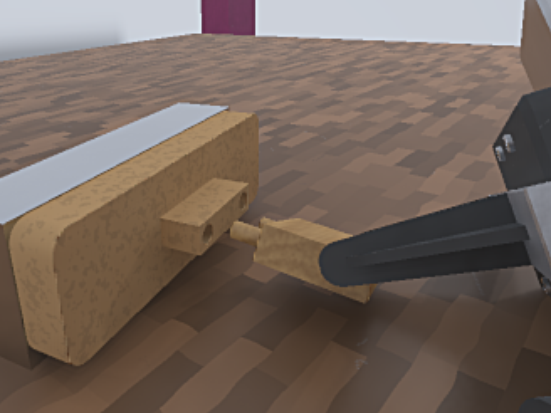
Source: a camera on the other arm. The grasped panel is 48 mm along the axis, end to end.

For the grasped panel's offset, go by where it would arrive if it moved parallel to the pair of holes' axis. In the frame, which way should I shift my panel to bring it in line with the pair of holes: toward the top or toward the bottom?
top

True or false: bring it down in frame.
False

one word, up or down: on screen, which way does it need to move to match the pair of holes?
up

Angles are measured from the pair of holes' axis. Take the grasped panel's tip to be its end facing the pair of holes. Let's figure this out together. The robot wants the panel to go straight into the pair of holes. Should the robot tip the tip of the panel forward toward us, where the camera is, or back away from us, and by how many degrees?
Back away from us, 3 degrees.

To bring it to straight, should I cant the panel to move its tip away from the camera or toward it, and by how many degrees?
Tip away from the camera, 3°

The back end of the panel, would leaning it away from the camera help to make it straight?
No

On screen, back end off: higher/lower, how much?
Lower, 7°
